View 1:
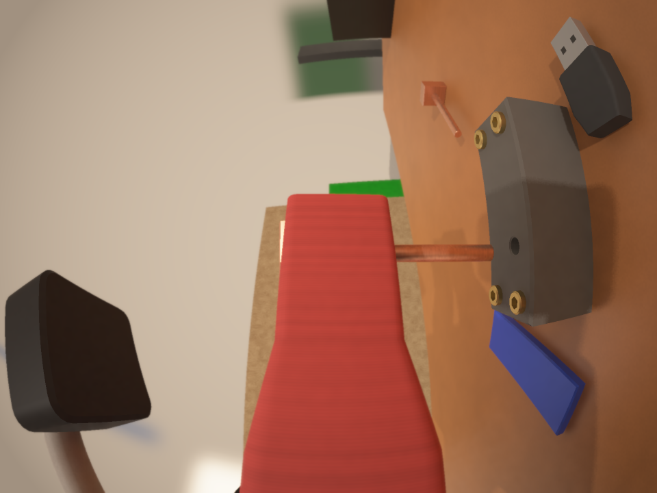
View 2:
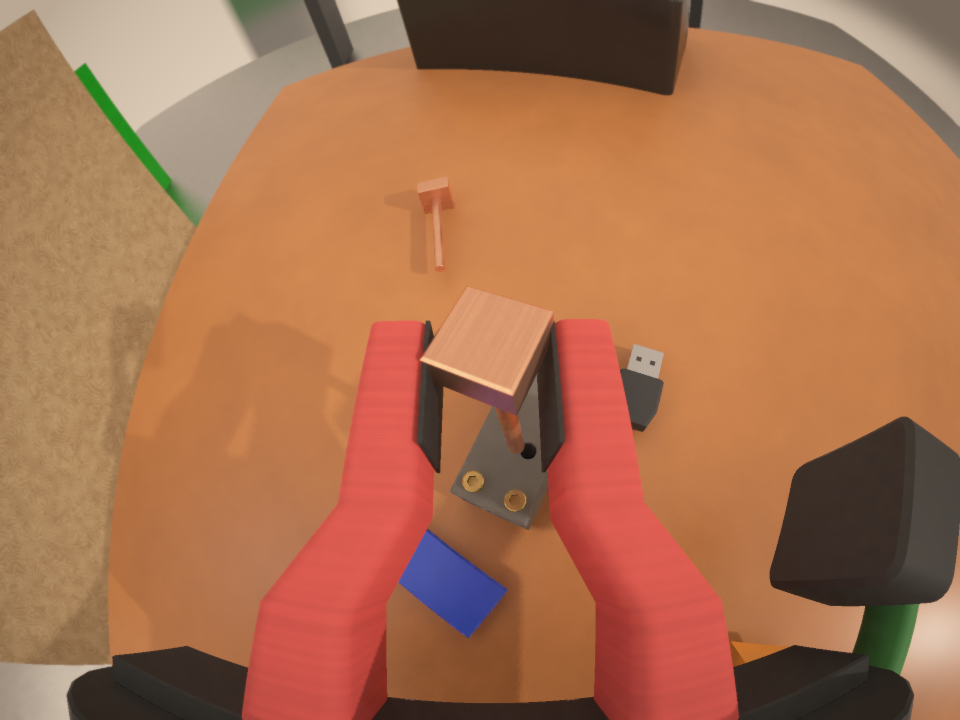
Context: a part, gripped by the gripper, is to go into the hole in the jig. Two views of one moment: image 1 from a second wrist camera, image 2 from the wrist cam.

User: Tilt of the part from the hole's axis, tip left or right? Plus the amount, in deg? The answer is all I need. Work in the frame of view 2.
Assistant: 0°
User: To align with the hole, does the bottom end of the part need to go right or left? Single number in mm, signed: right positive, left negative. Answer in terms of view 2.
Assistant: 3.0
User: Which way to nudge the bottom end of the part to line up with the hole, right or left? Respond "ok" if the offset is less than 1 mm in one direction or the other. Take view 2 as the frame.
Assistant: right
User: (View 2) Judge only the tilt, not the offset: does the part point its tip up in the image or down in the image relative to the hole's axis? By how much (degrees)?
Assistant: 4° down
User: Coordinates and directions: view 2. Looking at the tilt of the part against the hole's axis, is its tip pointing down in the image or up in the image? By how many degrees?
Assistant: 4° down
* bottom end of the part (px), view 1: (491, 252)
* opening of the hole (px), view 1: (514, 246)
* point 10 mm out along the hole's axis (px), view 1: (482, 248)
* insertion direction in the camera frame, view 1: [0.99, -0.06, -0.11]
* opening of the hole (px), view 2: (528, 451)
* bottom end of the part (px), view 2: (516, 446)
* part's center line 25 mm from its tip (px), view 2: (507, 410)
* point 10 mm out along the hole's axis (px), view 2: (526, 442)
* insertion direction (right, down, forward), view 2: [0.16, 0.45, 0.88]
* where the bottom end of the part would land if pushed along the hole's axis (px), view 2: (517, 451)
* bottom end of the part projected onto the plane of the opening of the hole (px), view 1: (509, 251)
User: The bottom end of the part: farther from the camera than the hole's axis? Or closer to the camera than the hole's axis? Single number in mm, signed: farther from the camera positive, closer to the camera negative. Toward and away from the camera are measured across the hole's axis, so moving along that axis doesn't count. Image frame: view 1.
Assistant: 2.7
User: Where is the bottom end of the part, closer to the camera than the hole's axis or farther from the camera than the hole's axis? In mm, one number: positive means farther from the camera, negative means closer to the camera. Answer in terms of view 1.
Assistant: 2.7
